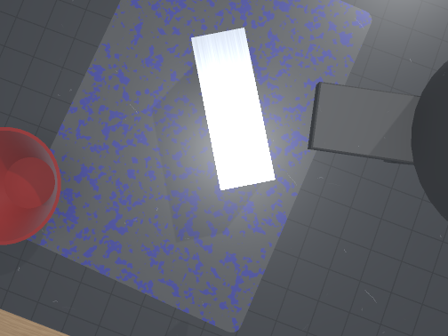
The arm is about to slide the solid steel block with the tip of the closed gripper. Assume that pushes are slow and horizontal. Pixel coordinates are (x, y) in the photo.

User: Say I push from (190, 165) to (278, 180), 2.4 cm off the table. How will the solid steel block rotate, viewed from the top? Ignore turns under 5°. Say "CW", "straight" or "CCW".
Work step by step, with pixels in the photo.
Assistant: In the photo, it goes mostly right.
The center of mass is at (232, 113).
The push's line passes below the center of mass.
Pushing right, below the center of mass, turns it counterclockwise.
Answer: CCW
